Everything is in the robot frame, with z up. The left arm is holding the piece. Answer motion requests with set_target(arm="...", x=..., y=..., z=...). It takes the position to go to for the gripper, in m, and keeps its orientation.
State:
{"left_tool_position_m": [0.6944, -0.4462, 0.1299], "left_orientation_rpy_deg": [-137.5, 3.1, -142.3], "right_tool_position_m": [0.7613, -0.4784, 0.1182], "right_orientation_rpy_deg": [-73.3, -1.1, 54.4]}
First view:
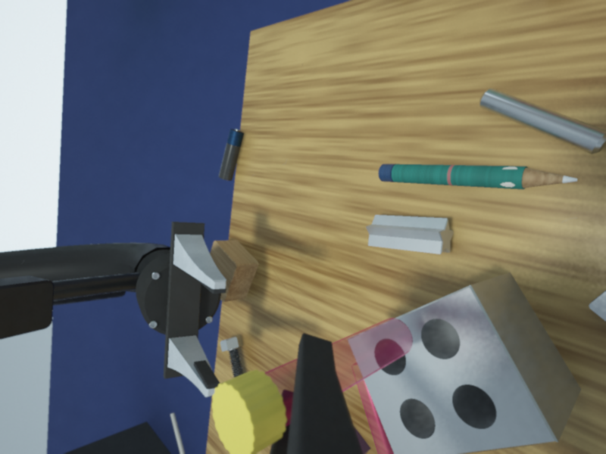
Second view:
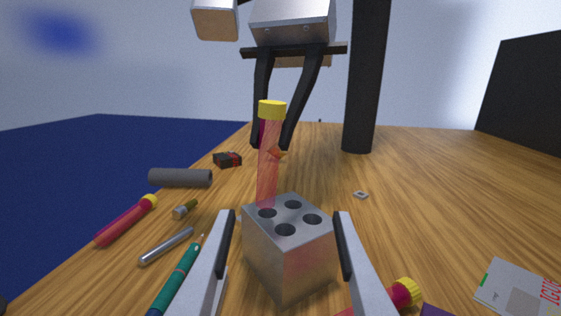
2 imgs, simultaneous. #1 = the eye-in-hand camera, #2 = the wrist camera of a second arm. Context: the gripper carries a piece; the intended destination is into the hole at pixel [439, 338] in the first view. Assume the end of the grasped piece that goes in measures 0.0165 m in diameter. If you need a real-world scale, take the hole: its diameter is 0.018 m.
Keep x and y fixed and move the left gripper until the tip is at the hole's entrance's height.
set_target(arm="left", x=0.6944, y=-0.4462, z=0.1139)
